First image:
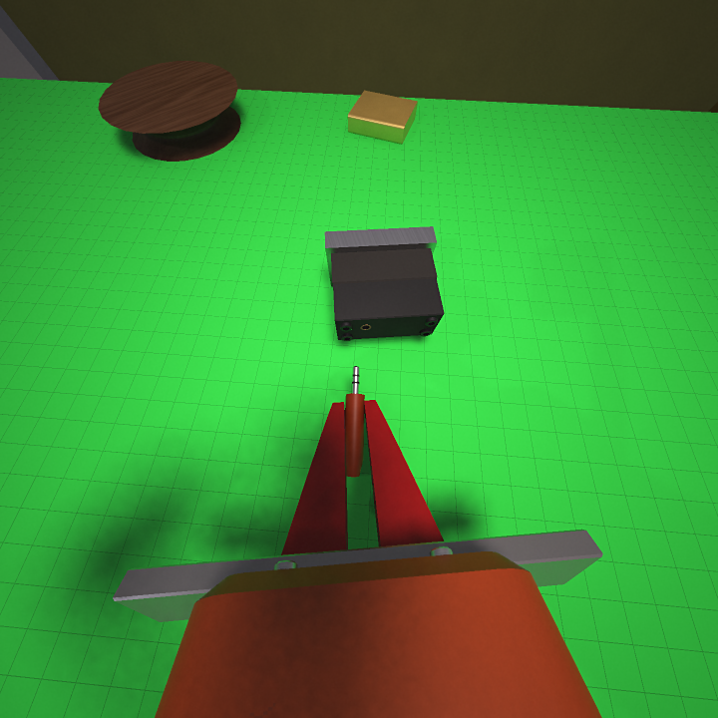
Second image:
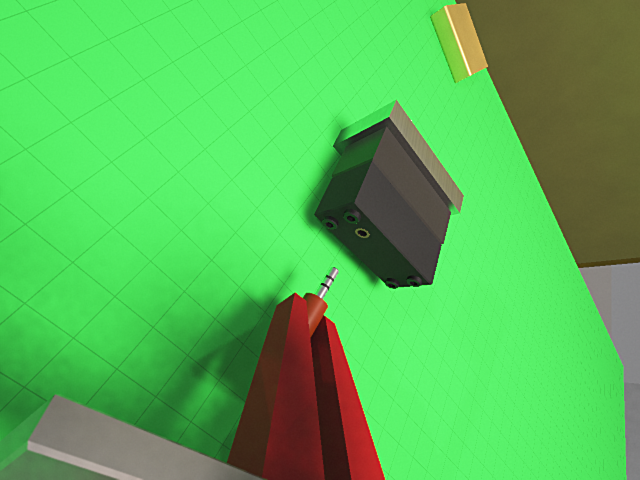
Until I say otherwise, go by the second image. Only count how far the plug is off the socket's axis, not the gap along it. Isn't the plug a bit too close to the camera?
Yes
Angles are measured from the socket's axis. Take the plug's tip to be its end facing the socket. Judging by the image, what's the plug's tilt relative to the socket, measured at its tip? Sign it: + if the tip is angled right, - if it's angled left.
8°
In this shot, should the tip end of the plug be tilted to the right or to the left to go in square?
It should be tilted to the left.
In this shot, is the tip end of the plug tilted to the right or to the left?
It's tilted to the right.
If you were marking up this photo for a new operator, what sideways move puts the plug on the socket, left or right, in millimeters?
Right, 4 mm
